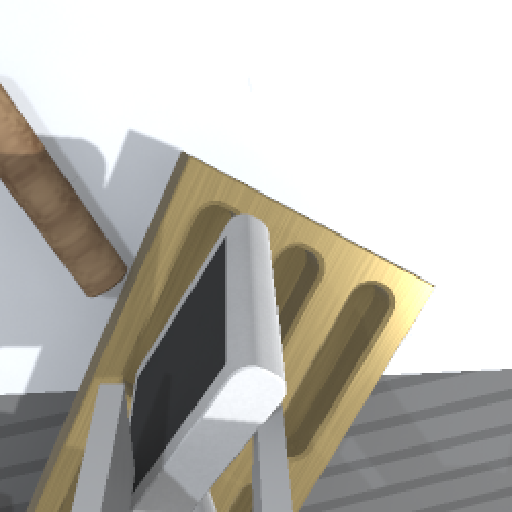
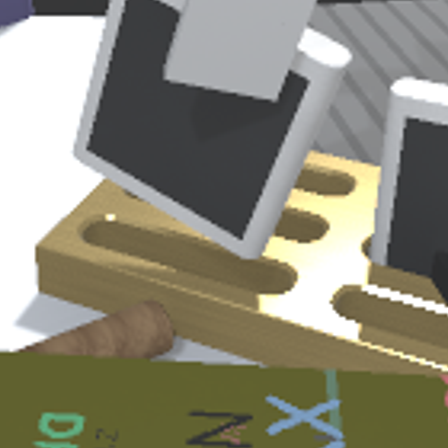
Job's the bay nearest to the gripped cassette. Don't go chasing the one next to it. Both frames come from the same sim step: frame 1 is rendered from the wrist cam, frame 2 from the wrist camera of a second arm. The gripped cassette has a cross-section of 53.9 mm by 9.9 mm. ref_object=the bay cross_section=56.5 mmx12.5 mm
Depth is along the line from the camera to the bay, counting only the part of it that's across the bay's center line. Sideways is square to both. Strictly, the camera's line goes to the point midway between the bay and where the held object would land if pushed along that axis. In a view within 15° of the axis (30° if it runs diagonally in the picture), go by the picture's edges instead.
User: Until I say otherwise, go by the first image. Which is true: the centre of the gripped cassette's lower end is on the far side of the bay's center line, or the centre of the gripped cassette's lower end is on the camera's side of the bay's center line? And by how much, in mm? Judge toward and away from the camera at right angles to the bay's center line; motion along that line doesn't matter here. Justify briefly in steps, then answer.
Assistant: The first image: leading end at [197, 310], bay at [179, 311]
The second image: leading end at [167, 198], bay at [184, 252]
Let g be the gap along the axis, d the offset away from the first image's camera, and s the offset to the right in the first image
s ≈ 4.0 mm
In the first image it looks 1.6 mm out along the axis: 0.32 g + 0.95 d - 0.03 s = 1.6
In the second image it looks 13.0 mm out along the axis: 0.81 g + 0.26 d + 0.52 s = 13.0
Solving: g = 14.5 mm, d = -3.1 mm
So: camera's side, 3.1 mm

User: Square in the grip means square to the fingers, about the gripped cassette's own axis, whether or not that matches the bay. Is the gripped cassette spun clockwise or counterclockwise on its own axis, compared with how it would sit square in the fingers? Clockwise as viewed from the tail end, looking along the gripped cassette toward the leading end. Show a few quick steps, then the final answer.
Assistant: Across its leading end, its midline runs from [179, 301] to [215, 319]
Square in the fingers, that would run from [177, 310] to [217, 310]
So it's rolled about 31° clockwise
So: clockwise

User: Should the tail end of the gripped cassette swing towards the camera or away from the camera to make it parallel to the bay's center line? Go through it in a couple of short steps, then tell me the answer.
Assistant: Leading end at [197, 310]
50 mm back along its center line: [189, 448]
If it were straight, that would be at [240, 392]
The difference has a component of 33.5 px away from the camera
At about 4.82 px/mm, that's 33.5 / 4.82 = 7.0 mm
Its tail end leans asin(7.0 / 50) = 8° that way, so its leading end points towards the camera
So: towards

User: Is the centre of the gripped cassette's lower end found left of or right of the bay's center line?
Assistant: right

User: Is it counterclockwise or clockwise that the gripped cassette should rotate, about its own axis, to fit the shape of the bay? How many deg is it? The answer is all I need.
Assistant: counterclockwise, 2°

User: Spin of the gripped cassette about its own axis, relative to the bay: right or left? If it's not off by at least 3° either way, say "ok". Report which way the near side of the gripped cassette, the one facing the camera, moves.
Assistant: ok
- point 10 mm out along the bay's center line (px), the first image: [185, 322]
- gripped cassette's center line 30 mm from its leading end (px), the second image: [199, 104]
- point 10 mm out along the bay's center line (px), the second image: [184, 218]
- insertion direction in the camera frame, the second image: [0.00, 0.86, 0.50]
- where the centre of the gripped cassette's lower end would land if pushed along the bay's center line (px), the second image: [166, 246]
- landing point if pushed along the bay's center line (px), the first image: [188, 294]
